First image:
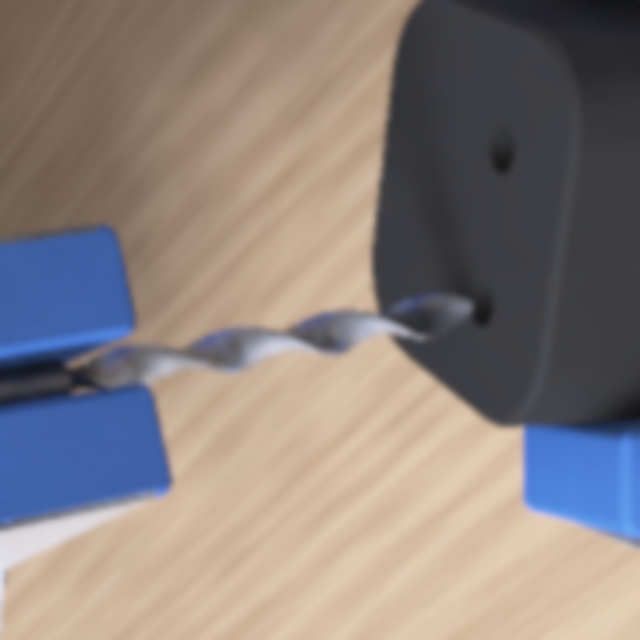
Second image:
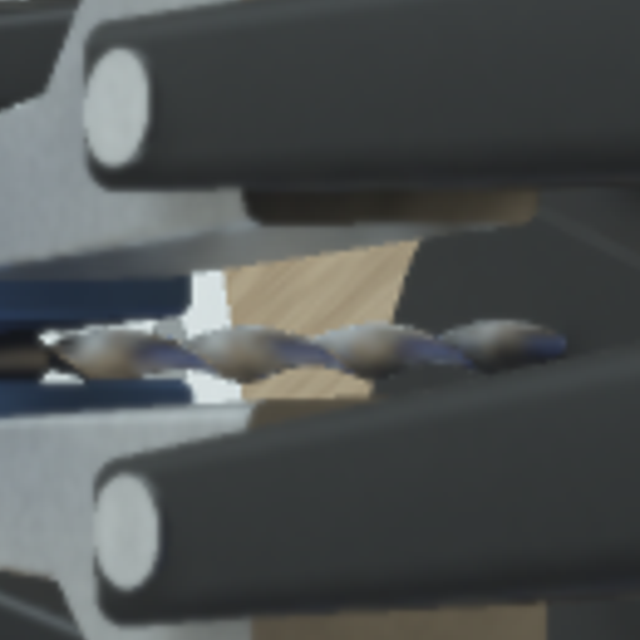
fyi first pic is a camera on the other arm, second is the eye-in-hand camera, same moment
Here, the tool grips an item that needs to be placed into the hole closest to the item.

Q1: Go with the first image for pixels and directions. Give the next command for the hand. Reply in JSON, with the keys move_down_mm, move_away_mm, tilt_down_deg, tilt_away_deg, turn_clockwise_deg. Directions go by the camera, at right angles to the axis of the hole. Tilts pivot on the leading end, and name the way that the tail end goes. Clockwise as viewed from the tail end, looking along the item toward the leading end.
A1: {"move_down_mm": -0.5, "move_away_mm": -2.5, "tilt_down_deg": -7, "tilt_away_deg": 9, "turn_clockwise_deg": 0}
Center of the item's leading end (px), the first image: (461, 311)
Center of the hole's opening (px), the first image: (481, 303)
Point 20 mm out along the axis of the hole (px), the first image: (216, 311)
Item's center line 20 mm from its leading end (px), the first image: (220, 353)
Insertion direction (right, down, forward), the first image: [0.95, -0.02, 0.32]
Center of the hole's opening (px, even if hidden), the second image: (514, 351)
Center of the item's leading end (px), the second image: (546, 348)
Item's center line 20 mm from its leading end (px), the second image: (229, 355)
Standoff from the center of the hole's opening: 0.3 mm
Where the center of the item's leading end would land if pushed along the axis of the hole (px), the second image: (551, 347)
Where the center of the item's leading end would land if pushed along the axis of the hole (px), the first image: (465, 310)
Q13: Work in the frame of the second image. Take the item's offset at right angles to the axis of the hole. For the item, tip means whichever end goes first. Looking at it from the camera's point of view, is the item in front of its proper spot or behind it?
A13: front
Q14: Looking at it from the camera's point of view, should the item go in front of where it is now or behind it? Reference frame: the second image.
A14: behind
